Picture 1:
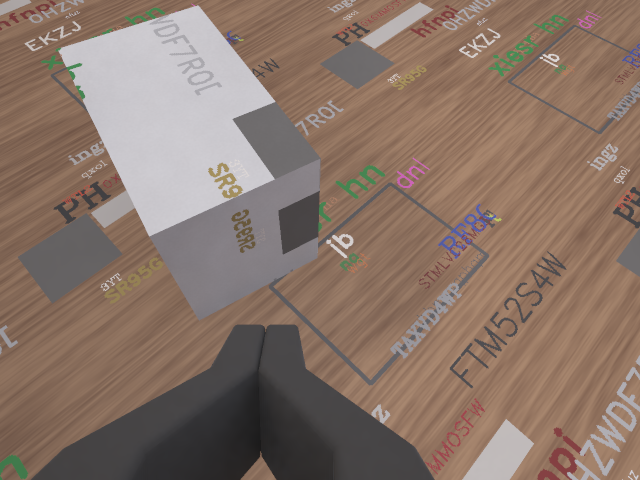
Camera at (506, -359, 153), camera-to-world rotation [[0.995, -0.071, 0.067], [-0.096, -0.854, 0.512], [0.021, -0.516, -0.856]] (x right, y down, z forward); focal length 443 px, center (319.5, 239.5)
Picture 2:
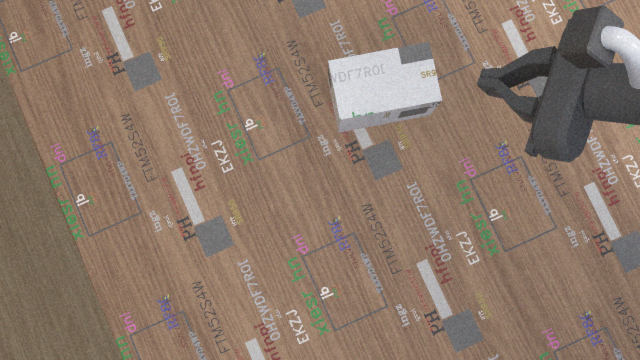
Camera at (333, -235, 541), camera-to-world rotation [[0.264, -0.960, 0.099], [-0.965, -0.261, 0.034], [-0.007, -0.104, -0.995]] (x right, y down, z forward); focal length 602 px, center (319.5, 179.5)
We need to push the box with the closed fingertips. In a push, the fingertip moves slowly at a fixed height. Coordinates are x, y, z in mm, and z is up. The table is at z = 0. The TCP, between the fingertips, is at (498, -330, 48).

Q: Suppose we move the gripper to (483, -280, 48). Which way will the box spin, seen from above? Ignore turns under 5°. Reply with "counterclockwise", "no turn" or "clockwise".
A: no turn

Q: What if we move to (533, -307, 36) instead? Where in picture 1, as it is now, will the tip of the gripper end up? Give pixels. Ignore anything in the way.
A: (386, 287)

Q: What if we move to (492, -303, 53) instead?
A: (236, 258)

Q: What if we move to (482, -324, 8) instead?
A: (226, 387)

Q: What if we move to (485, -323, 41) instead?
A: (217, 350)

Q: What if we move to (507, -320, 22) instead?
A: (303, 356)

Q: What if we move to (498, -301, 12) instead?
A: (272, 311)

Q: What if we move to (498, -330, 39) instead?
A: (271, 377)

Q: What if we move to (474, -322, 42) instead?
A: (173, 351)
